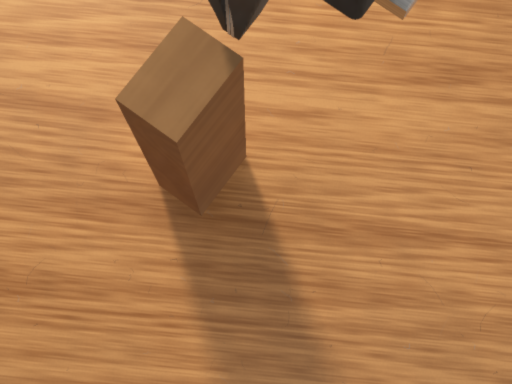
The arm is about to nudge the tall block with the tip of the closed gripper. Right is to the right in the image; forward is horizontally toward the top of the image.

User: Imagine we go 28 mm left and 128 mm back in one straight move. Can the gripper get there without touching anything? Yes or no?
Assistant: No
